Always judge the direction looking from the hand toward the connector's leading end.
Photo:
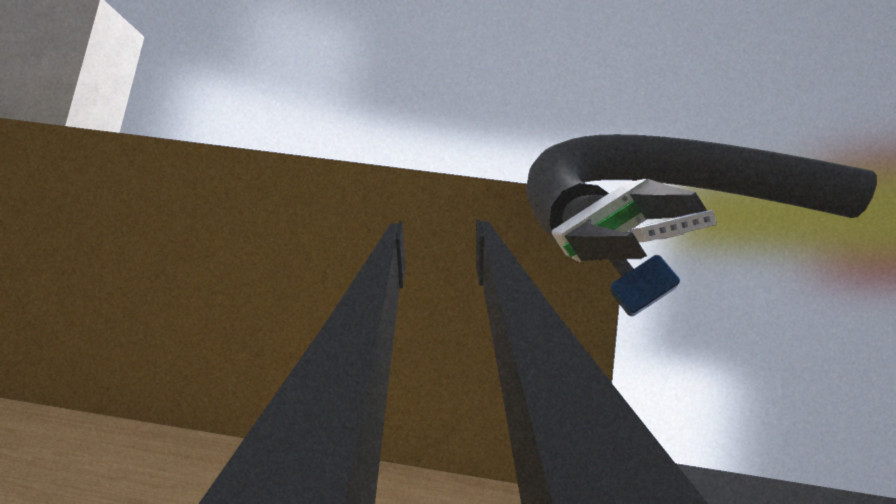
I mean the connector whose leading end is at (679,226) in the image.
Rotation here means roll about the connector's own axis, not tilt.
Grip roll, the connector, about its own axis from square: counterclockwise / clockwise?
counterclockwise
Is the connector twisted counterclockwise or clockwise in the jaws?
counterclockwise
